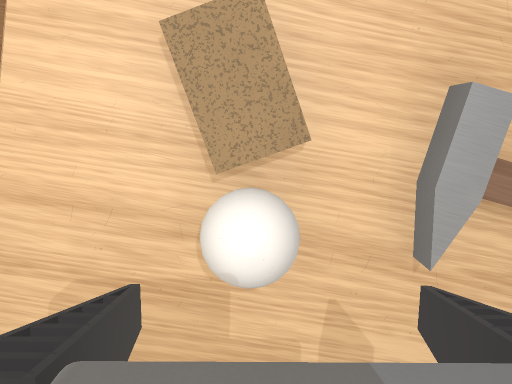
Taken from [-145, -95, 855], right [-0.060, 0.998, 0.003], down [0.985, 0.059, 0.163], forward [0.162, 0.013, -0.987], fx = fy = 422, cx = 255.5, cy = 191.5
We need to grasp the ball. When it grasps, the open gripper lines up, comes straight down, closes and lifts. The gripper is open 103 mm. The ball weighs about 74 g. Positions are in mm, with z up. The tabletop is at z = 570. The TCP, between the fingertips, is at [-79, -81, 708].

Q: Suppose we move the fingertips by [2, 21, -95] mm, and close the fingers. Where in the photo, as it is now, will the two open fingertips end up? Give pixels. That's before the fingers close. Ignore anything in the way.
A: [218, 242] and [391, 243]

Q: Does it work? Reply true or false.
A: false
